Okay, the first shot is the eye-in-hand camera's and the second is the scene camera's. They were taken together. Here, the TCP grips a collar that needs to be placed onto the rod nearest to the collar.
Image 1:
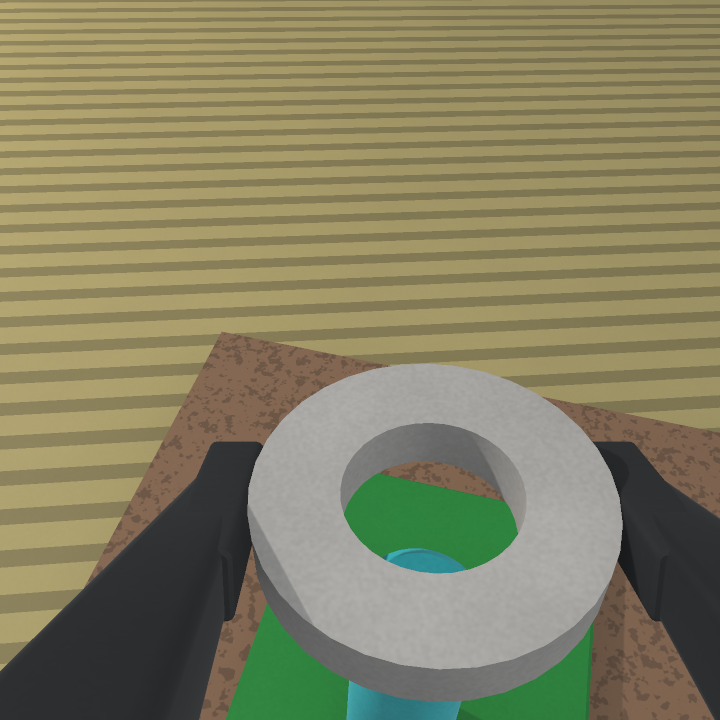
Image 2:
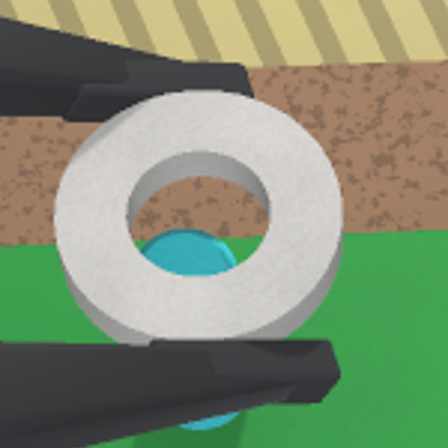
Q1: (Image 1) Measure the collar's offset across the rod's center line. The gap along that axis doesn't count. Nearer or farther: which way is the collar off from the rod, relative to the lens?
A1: Farther
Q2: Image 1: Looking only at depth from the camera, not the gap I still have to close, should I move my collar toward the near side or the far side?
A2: Toward the near side.
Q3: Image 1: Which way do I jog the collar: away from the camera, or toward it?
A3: toward
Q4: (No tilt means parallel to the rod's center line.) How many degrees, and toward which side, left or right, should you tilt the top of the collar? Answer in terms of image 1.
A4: 2 degrees, right
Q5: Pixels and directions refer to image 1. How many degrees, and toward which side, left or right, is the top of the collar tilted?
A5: 2 degrees, left
